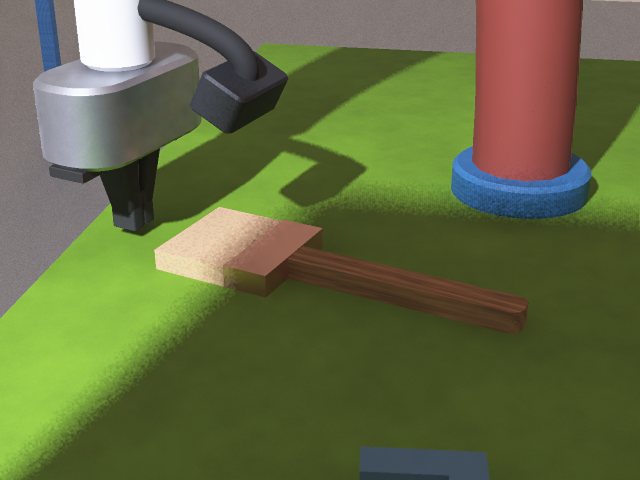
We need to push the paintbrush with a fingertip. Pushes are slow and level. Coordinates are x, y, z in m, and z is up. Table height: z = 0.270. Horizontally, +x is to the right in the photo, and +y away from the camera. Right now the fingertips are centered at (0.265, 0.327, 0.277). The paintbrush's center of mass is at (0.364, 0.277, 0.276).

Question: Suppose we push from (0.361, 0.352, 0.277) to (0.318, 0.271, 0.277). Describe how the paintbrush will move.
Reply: It slides, and turns counterclockwise by about 30° (seen from above).
